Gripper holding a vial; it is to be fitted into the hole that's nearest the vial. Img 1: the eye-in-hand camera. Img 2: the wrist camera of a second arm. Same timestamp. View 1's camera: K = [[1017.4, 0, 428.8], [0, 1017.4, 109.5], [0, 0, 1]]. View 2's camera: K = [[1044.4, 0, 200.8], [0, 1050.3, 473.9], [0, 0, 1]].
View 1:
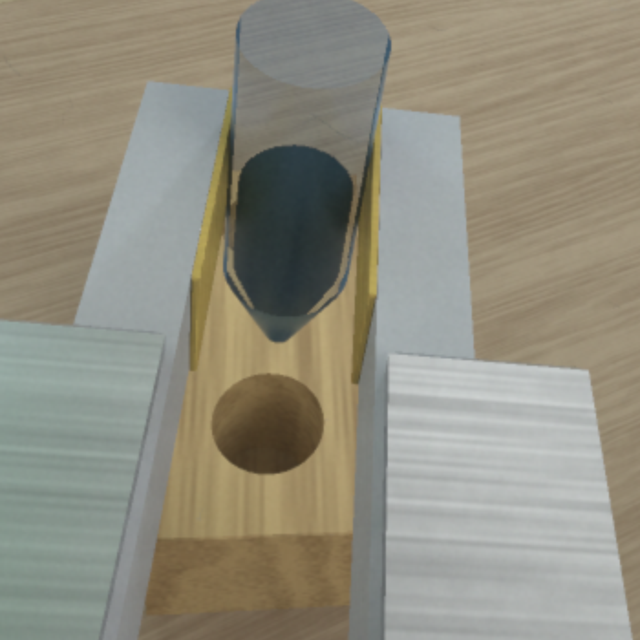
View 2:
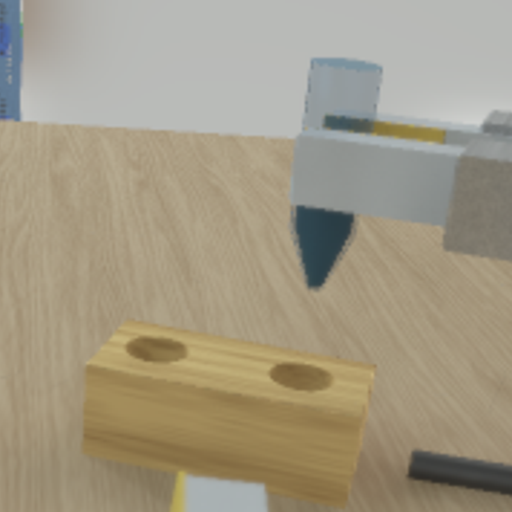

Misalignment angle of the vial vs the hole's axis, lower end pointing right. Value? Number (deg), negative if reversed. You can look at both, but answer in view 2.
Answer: 0
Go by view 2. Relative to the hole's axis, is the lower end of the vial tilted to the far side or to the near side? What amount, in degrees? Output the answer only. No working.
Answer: 0 degrees
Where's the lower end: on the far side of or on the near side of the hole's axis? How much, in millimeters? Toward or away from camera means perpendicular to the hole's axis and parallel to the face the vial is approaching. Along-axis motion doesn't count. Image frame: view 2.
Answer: 0 mm
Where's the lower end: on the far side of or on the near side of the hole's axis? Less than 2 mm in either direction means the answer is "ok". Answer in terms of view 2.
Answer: ok
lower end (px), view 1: [278, 330]
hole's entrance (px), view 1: [268, 422]
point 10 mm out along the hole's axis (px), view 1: [272, 389]
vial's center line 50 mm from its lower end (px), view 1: [308, 85]
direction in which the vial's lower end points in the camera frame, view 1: [-0.17, 0.73, 0.66]
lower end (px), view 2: [313, 288]
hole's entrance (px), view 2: [301, 376]
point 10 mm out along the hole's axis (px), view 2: [306, 343]
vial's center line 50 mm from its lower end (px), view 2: [342, 95]
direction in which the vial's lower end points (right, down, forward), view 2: [-0.09, 0.86, 0.50]
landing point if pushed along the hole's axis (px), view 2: [300, 376]
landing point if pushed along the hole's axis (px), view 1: [268, 420]
